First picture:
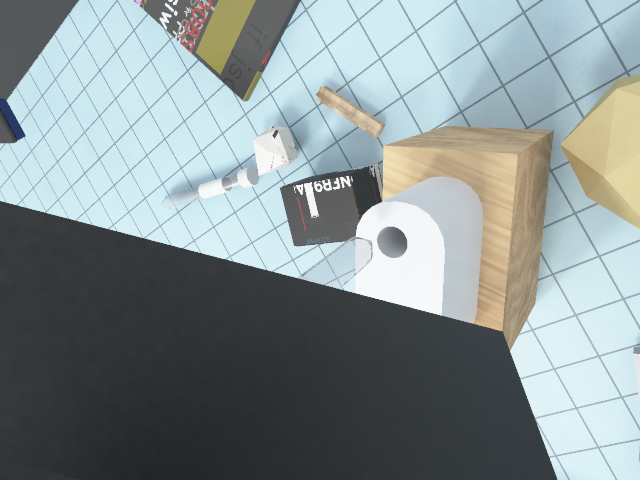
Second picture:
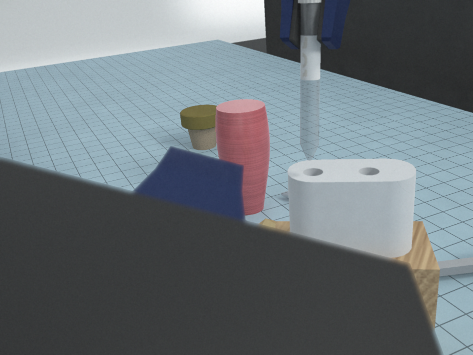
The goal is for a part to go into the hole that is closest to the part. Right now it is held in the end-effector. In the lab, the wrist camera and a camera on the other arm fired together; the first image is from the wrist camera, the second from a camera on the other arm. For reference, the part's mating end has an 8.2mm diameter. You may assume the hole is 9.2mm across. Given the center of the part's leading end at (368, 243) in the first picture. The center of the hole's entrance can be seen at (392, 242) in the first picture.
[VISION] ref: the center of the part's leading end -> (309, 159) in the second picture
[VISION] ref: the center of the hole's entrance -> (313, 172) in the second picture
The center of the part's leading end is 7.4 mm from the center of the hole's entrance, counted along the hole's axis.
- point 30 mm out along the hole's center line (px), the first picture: (340, 277)
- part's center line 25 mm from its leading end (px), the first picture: (327, 276)
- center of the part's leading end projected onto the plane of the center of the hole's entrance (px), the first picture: (380, 235)

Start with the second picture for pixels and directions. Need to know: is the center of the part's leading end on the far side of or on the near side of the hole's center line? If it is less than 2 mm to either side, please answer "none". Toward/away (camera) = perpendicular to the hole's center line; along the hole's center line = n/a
near side

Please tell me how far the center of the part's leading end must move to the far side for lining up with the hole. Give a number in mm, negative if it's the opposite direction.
3.5

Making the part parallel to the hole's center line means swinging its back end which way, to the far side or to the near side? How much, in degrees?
near side, 3°
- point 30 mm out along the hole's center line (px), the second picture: (311, 108)
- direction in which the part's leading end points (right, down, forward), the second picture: [0.04, 0.94, 0.34]
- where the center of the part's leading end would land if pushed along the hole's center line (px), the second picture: (309, 175)
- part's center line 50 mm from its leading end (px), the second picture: (310, 45)

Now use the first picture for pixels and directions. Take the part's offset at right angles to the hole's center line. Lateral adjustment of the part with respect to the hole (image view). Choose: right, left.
Right

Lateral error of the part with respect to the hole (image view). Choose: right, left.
Left
